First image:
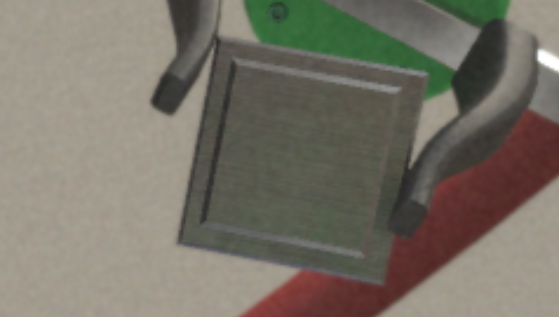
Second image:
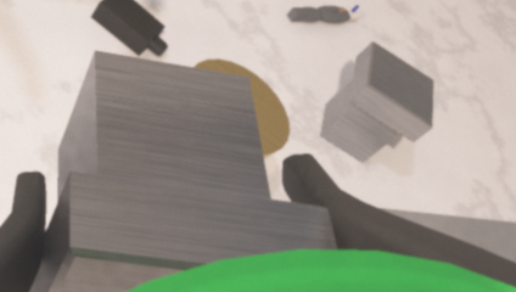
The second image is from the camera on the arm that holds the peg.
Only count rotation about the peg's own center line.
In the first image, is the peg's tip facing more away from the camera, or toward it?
toward
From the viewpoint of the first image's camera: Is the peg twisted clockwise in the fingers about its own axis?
no
